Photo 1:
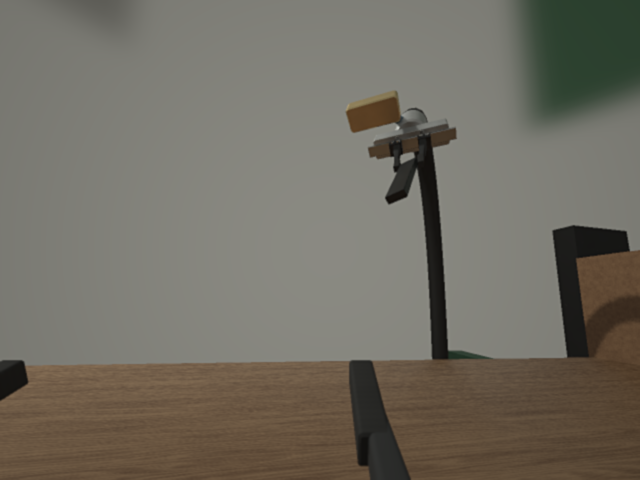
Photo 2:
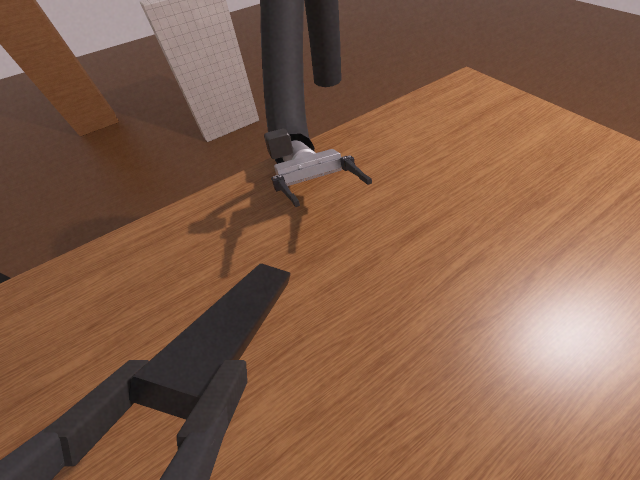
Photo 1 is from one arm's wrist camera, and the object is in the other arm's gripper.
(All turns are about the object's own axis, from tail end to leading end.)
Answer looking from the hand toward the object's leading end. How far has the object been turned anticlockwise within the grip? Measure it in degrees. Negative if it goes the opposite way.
-17
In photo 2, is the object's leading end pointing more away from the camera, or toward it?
away
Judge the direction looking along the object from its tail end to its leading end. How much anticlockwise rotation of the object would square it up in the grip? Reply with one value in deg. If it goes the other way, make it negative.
17
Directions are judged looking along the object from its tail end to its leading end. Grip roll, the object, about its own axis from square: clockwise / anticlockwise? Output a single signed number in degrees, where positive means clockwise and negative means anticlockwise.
17
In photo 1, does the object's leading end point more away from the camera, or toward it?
toward
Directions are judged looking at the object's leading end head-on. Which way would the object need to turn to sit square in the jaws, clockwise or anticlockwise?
clockwise
